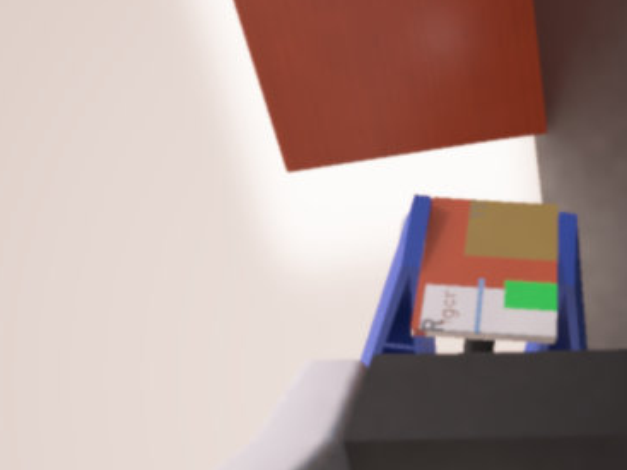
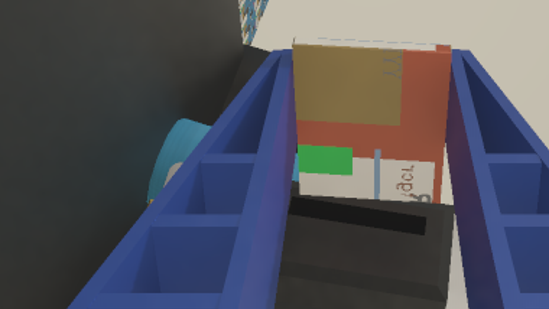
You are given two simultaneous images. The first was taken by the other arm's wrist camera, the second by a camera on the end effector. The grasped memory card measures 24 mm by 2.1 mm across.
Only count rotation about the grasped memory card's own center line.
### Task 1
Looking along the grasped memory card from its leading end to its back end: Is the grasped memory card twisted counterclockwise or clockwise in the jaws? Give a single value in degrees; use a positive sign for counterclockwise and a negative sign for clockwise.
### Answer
+4

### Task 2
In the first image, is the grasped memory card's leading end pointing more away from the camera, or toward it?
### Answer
toward
